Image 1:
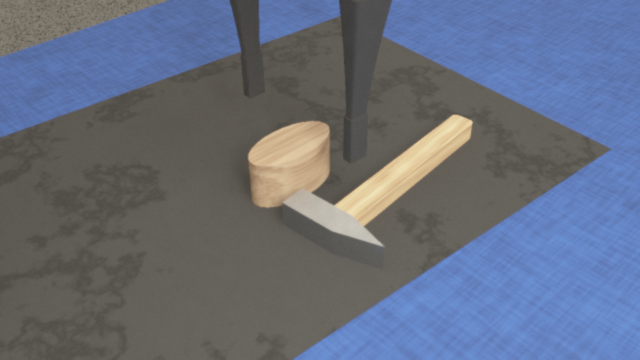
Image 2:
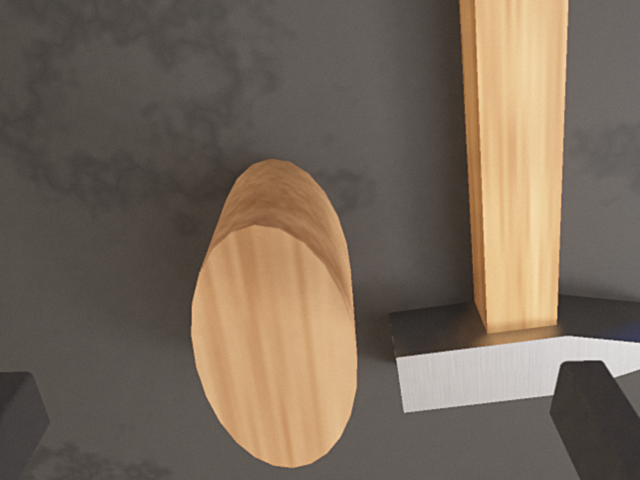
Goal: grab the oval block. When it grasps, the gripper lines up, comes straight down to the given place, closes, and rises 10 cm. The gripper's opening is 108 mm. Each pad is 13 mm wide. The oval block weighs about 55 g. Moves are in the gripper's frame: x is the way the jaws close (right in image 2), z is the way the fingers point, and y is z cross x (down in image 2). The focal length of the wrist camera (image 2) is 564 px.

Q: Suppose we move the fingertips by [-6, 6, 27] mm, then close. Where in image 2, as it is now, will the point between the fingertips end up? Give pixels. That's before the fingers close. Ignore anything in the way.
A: [280, 335]

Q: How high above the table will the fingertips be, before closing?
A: 30 mm

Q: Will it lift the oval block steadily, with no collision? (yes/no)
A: yes
